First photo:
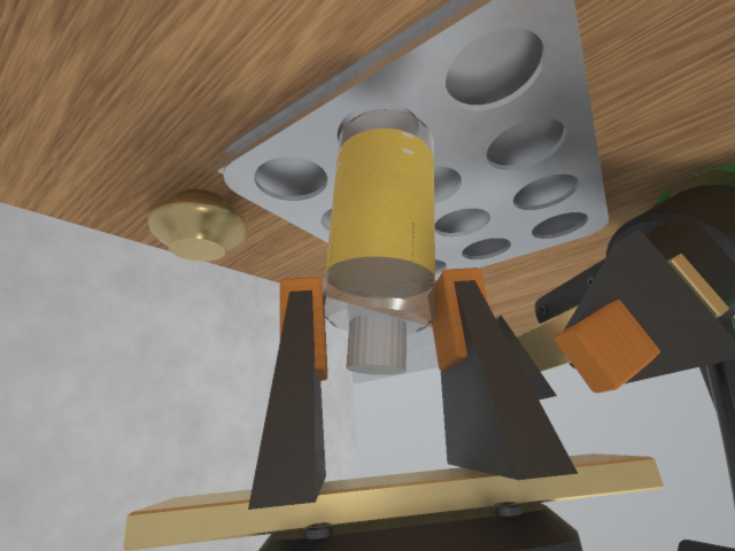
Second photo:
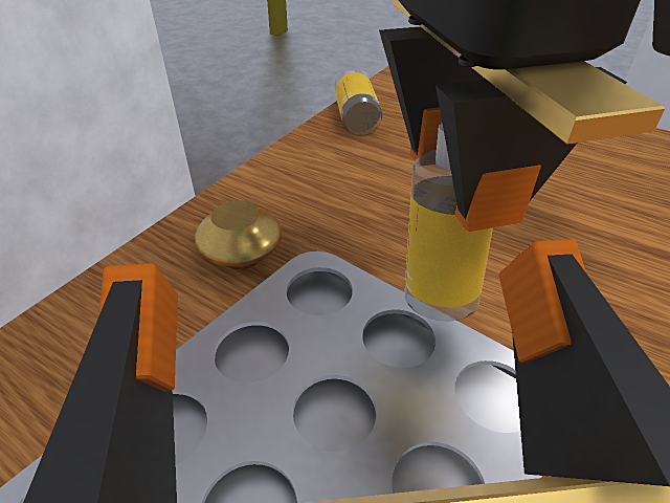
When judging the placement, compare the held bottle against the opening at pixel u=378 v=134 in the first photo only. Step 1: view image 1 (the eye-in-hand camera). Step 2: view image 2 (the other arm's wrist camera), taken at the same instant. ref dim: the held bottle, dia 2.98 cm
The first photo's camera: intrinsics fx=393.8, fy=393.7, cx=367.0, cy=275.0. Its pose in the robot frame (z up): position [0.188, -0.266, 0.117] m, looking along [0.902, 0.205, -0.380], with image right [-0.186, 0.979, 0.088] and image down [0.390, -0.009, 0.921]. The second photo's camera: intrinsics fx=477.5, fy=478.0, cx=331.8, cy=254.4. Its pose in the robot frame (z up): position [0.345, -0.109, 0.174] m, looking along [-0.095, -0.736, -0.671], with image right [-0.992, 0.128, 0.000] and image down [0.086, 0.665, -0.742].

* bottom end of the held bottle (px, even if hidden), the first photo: (386, 140)
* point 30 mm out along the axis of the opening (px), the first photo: (386, 202)
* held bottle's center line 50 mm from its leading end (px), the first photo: (379, 286)
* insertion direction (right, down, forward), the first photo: [-0.09, -0.92, 0.38]
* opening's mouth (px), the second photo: (398, 337)
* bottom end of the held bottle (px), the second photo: (441, 300)
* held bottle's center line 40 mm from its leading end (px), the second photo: (451, 214)
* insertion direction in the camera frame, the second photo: [0.00, 0.74, 0.67]
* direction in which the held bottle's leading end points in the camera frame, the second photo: [0.03, 0.83, 0.56]
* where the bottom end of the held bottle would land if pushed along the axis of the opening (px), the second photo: (434, 328)
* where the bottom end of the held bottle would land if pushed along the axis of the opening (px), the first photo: (380, 99)
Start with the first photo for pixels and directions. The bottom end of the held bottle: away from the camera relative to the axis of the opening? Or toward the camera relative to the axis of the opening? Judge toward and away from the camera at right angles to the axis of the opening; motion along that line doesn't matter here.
toward
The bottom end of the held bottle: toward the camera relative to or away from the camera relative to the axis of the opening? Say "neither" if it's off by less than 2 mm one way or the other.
toward
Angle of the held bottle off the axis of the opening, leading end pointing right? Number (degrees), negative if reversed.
+8
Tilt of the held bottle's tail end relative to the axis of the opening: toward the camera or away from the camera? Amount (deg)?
toward, 2°
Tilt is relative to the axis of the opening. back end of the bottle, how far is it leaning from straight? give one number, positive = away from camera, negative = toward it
-2°
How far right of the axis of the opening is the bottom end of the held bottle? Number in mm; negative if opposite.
+2.4
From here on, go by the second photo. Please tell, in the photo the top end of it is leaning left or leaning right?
left
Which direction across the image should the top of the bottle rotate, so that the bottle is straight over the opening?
Right
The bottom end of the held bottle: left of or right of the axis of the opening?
right
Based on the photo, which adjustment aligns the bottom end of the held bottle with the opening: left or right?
left
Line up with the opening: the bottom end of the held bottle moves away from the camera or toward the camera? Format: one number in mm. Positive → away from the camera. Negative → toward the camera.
-9.1
